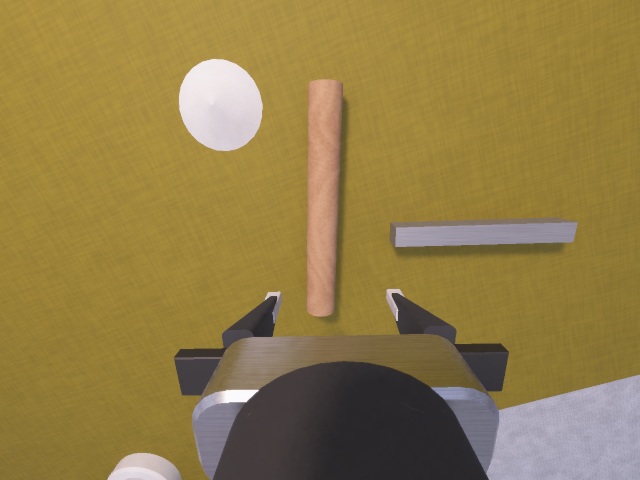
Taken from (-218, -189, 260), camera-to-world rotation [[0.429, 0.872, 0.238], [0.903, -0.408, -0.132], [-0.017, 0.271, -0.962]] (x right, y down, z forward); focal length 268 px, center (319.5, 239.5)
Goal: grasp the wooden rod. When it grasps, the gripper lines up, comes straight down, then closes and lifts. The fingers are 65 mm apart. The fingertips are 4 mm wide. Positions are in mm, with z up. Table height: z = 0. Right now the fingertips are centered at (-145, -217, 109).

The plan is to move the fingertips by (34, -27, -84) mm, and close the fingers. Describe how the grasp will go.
It slips out of the fingers as they lift.

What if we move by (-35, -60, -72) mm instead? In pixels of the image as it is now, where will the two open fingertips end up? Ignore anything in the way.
(215, 251) and (288, 249)

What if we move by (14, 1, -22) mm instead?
(296, 297) and (387, 295)

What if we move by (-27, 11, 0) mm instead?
(276, 252) and (386, 249)

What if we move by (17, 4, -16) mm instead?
(302, 303) and (396, 301)

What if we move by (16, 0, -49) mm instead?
(300, 284) and (380, 282)

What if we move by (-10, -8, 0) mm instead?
(263, 288) and (367, 286)

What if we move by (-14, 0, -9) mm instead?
(273, 271) and (374, 269)

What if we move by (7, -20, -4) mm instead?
(260, 314) and (359, 312)
